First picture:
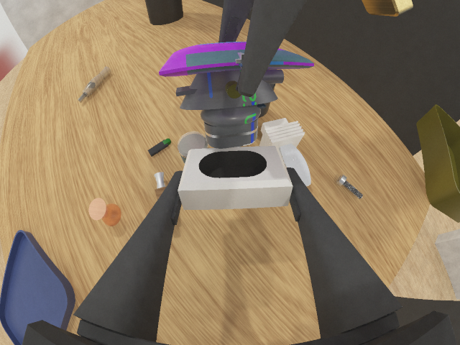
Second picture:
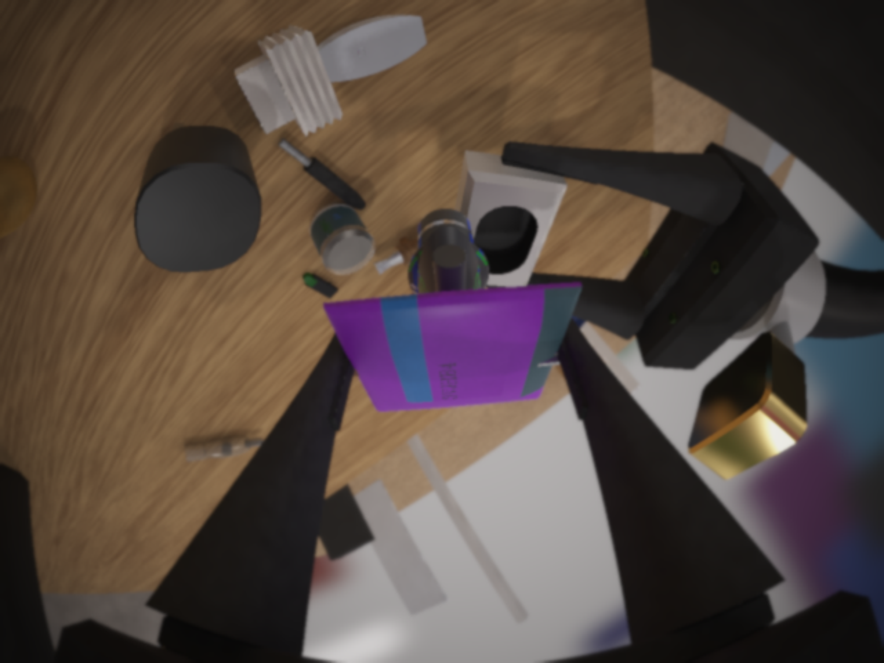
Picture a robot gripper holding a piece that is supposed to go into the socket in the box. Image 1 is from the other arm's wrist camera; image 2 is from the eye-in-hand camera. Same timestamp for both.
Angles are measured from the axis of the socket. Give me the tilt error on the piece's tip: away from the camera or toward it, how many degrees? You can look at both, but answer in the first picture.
Away from the camera, 2.5°
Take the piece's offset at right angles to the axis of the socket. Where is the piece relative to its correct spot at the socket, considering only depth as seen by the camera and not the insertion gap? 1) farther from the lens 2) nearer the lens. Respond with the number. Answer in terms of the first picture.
1
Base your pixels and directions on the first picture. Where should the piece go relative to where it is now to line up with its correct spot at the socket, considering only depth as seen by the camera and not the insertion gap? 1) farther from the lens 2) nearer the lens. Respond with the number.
2
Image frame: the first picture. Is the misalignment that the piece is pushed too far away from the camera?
Yes
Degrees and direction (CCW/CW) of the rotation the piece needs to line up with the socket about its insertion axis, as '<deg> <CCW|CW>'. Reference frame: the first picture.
9.9 CW
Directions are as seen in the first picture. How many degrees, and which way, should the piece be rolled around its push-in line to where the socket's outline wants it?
9.9° clockwise.
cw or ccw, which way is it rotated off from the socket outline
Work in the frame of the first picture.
ccw
